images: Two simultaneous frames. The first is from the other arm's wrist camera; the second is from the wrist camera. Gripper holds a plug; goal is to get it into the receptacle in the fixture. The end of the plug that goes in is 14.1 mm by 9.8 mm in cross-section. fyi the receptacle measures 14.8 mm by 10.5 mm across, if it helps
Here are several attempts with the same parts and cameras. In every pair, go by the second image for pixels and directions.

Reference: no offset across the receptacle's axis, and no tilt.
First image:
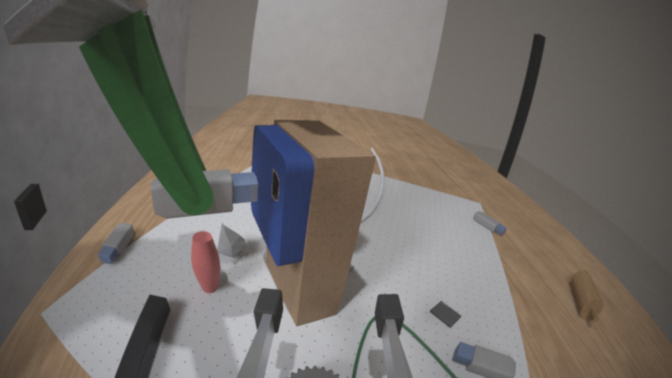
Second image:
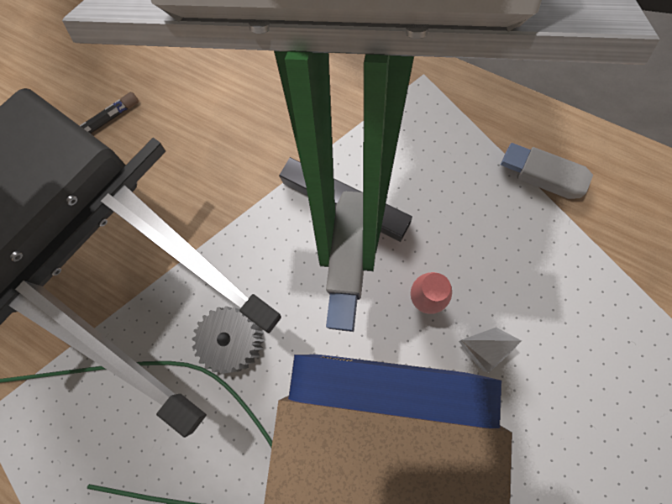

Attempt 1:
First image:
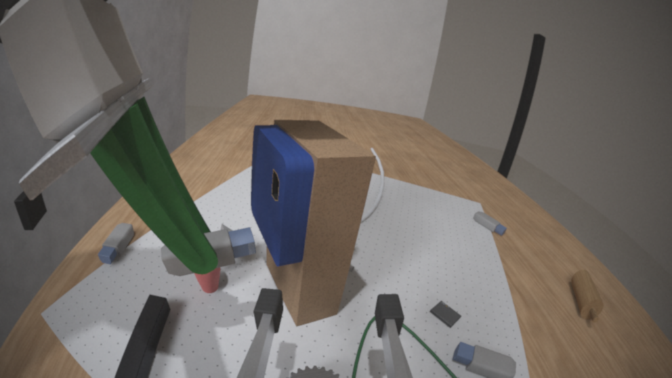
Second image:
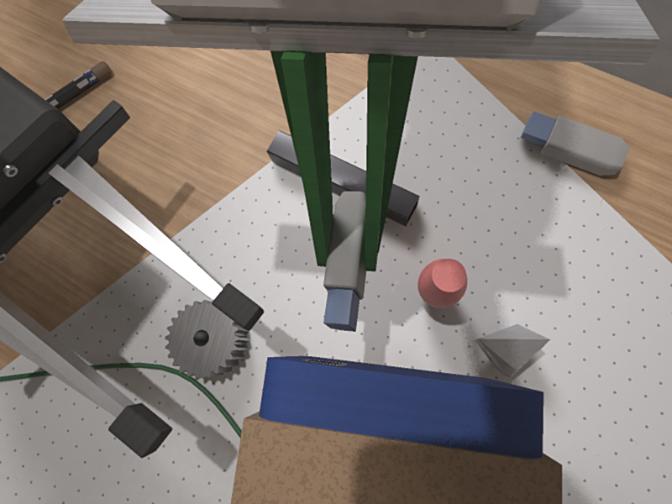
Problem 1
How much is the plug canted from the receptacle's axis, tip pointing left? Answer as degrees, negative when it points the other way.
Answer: +1

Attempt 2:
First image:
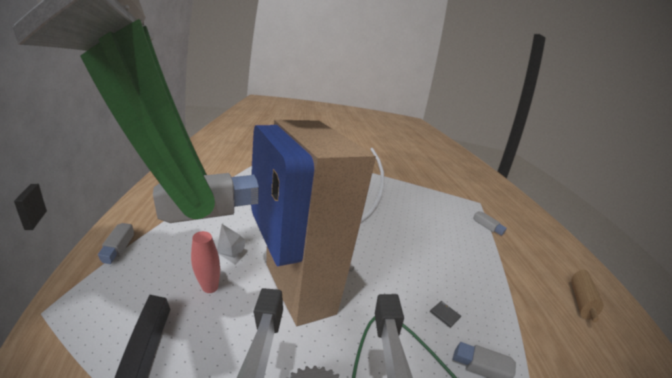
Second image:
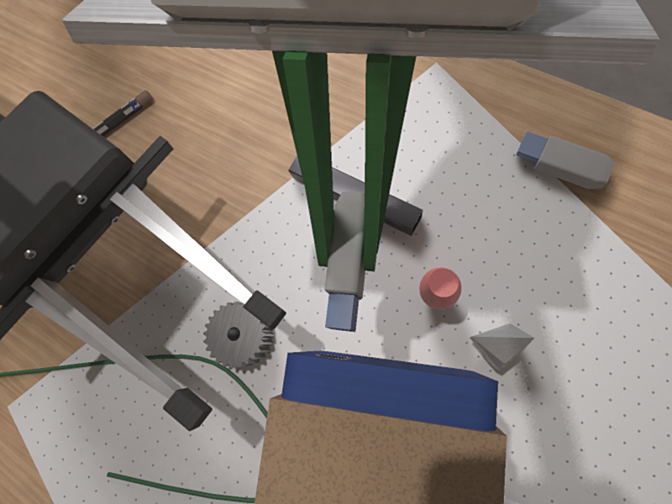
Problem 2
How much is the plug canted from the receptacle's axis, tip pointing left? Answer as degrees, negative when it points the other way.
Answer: 0

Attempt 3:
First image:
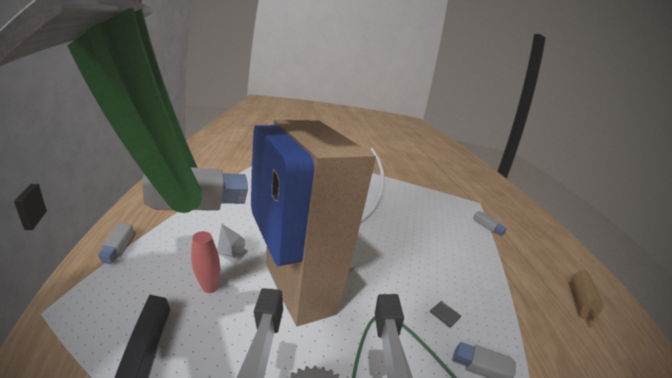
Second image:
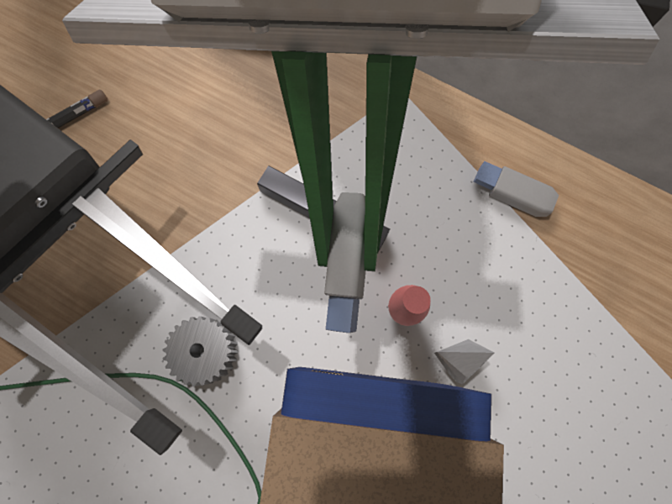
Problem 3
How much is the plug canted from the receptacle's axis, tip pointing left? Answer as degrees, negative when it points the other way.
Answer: -1
